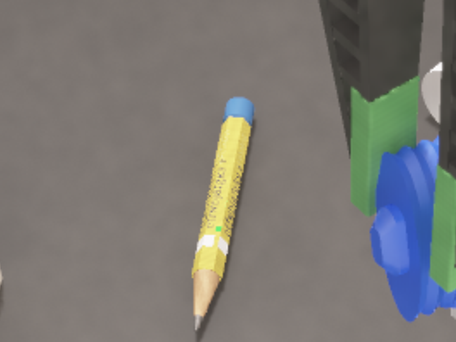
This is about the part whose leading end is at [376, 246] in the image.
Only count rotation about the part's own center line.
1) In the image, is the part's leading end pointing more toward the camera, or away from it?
Toward
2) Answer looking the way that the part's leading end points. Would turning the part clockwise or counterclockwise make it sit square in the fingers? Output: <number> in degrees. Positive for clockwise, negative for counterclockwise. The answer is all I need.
-25.9
